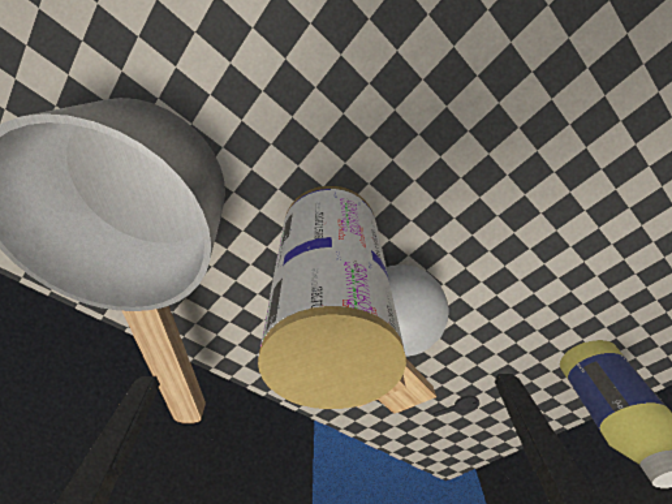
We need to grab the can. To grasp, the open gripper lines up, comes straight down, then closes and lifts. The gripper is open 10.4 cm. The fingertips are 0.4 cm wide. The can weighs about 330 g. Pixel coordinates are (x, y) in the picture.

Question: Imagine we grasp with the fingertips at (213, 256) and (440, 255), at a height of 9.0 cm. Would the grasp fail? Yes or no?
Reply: Yes
